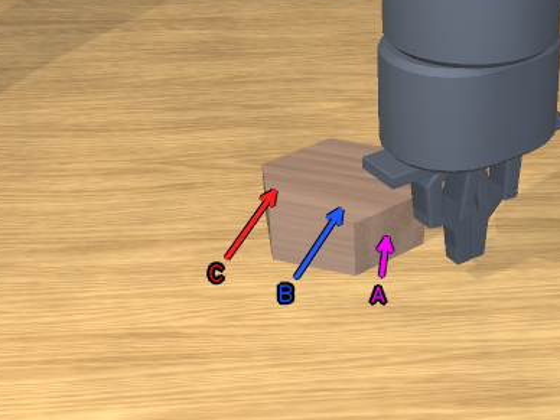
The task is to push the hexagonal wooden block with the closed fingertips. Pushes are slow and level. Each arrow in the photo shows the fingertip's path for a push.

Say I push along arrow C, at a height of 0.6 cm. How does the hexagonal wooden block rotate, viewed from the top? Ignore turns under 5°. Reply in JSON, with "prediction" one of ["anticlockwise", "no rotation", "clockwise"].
{"prediction": "clockwise"}
